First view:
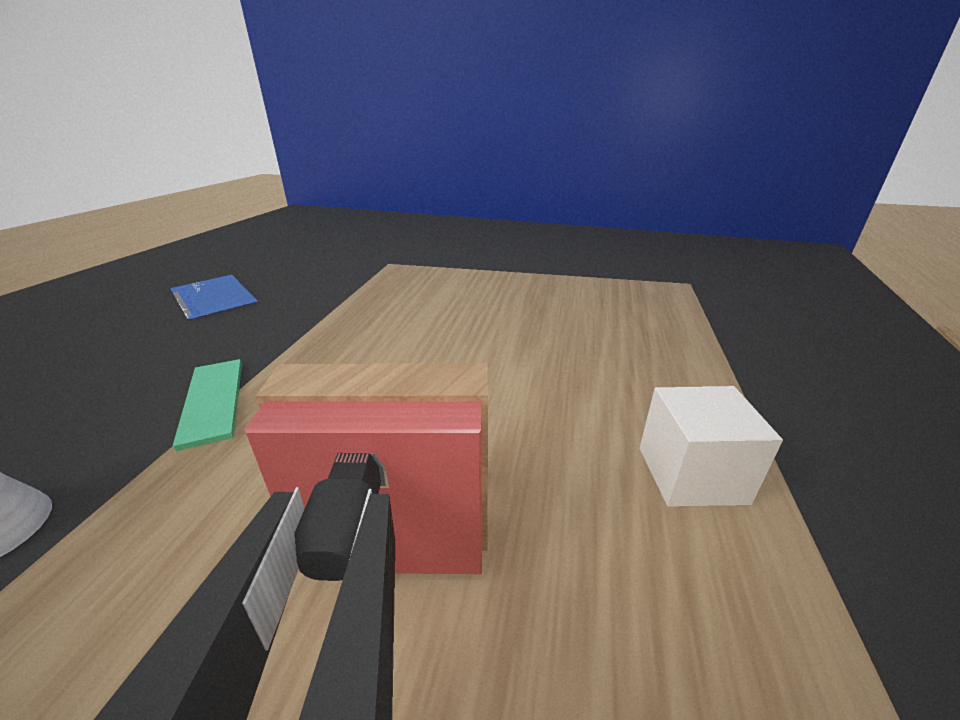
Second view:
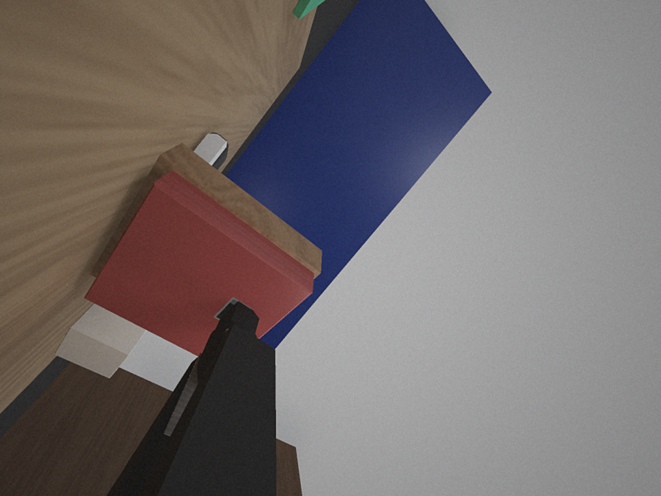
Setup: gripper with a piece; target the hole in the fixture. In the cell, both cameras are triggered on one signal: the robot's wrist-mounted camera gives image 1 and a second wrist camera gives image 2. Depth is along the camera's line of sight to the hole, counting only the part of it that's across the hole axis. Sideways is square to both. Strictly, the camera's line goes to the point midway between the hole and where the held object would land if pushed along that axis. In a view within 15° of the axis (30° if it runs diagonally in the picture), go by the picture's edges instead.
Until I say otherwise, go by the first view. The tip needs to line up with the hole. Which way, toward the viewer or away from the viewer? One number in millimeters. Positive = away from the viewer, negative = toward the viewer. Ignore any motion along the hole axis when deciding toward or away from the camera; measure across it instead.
1.2
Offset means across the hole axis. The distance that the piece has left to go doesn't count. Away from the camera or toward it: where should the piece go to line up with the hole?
Away from it
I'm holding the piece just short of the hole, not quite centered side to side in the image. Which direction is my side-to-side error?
Leftward.
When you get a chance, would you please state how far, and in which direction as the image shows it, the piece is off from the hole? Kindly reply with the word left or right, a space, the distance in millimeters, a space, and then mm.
left 1.4 mm
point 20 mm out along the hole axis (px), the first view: [342, 529]
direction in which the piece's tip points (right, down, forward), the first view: [0.02, -0.53, 0.85]
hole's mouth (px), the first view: [360, 471]
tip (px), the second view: [241, 316]
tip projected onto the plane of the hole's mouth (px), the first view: [356, 467]
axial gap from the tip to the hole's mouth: 0.1 mm
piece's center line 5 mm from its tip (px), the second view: [238, 325]
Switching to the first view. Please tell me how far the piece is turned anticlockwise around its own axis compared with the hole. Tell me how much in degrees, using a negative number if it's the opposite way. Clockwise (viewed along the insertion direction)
-2
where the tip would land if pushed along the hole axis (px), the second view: [241, 316]
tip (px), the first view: [356, 467]
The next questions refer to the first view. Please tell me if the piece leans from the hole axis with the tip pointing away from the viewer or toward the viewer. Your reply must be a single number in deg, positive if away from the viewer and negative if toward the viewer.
0
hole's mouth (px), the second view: [237, 315]
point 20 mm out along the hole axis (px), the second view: [222, 355]
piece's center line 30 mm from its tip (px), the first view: [325, 561]
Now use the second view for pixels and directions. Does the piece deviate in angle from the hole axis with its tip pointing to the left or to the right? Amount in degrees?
0°
